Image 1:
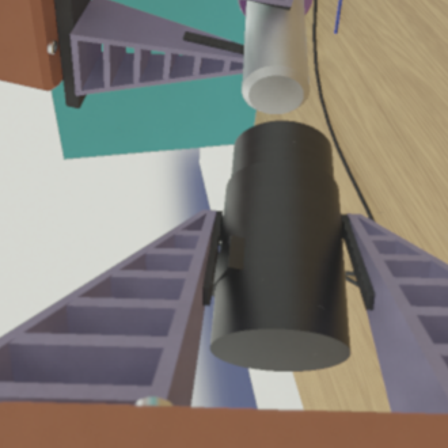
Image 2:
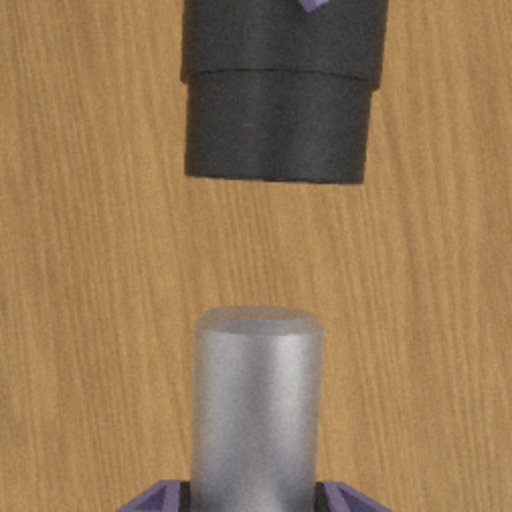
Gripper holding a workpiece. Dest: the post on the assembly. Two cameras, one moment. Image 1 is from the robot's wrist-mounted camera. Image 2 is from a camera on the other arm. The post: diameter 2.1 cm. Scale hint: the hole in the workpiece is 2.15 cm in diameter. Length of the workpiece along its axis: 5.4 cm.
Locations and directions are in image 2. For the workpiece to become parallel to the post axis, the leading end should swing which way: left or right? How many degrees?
right, 1°
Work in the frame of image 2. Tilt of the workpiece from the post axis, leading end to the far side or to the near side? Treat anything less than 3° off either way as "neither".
neither
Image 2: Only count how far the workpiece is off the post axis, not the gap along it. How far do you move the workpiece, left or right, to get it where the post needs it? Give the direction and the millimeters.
1.3 mm left
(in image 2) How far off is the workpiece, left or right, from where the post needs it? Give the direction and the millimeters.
1.3 mm right
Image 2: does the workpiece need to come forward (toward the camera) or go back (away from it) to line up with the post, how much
forward, 2.2 mm
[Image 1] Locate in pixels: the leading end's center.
x=282, y=151
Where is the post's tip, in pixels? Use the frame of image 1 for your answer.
x=276, y=95
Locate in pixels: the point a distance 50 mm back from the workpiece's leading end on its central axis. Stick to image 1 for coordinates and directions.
x=280, y=332
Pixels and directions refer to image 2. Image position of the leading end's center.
x=272, y=180
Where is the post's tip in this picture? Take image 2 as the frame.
x=259, y=312
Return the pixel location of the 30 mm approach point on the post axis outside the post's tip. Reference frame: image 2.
x=267, y=114
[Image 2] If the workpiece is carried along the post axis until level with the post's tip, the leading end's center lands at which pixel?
x=267, y=310
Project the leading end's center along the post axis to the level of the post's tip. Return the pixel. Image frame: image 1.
x=281, y=99
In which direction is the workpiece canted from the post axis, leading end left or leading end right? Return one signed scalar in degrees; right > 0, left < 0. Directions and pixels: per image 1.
1
